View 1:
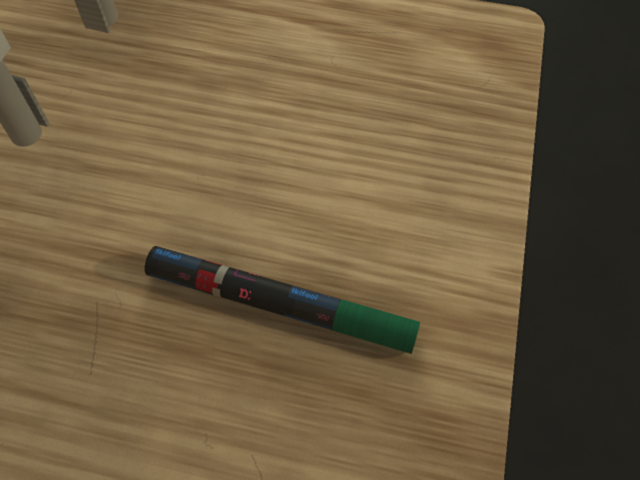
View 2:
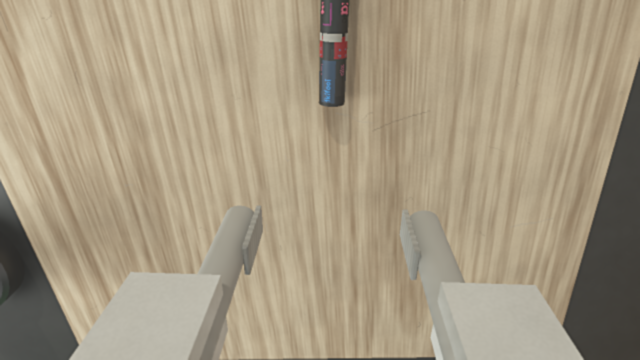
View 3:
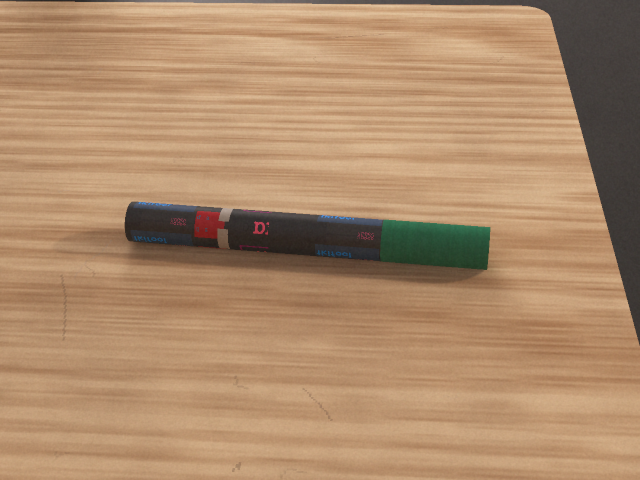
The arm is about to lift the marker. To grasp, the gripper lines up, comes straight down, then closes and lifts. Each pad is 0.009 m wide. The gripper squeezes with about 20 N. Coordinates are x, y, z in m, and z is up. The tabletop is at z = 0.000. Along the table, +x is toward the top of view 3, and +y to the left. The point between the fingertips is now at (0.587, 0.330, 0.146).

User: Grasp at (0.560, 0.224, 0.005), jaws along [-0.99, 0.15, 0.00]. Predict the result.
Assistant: It's held firmly, and lifts cleanly.
